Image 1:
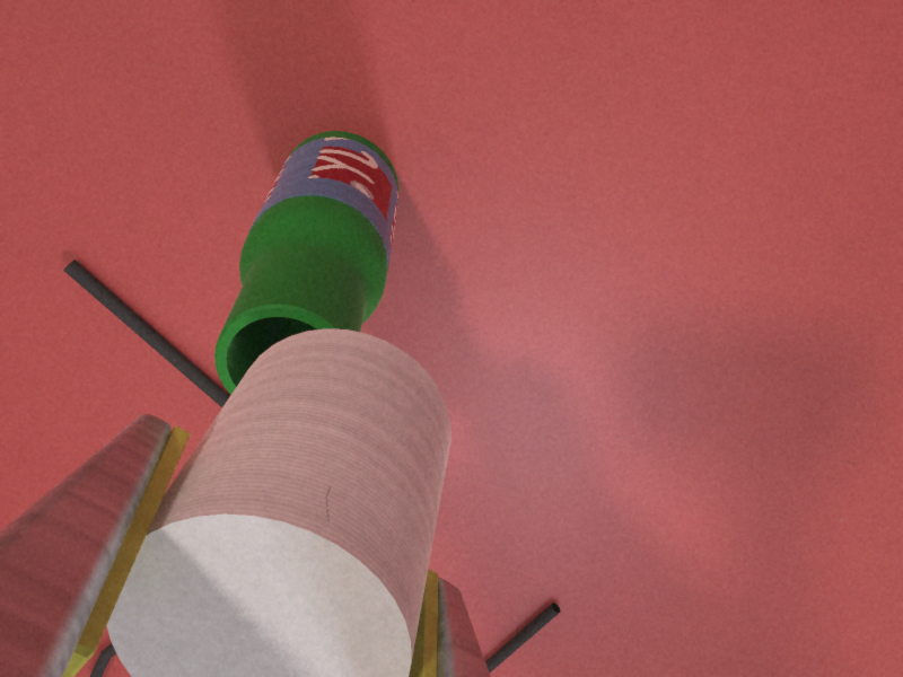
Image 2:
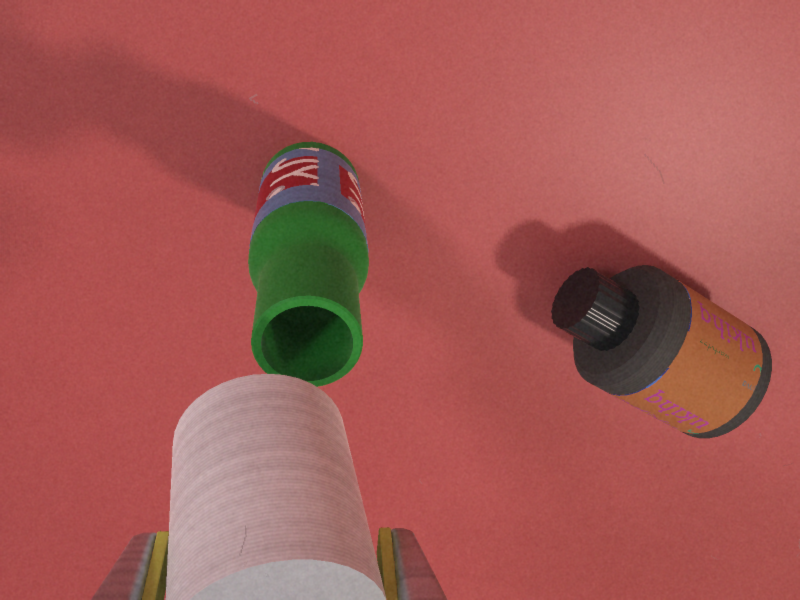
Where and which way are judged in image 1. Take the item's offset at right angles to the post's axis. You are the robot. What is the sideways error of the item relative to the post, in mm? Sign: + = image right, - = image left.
+8.1 mm
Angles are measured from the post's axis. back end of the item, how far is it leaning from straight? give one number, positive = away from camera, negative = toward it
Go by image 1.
-3°
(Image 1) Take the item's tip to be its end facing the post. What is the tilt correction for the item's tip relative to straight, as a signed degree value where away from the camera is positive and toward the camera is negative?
-3°
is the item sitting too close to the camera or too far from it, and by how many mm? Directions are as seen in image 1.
too close to the camera, 3.7 mm
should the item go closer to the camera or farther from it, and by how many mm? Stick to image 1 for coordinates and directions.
farther from the camera, 3.7 mm
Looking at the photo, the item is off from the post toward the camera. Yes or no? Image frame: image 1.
Yes
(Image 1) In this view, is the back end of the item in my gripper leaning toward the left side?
Yes
